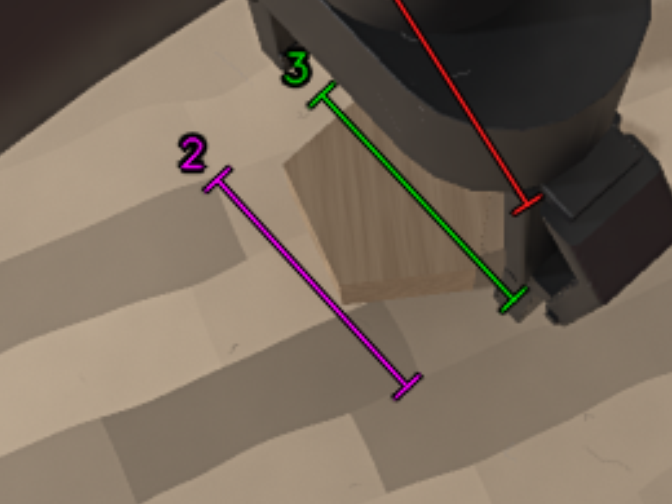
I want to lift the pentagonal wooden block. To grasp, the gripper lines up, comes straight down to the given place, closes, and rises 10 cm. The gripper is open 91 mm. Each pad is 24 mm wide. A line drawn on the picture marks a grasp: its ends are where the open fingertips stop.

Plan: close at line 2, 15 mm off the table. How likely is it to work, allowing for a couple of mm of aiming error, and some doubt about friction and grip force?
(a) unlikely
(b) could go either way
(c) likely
a
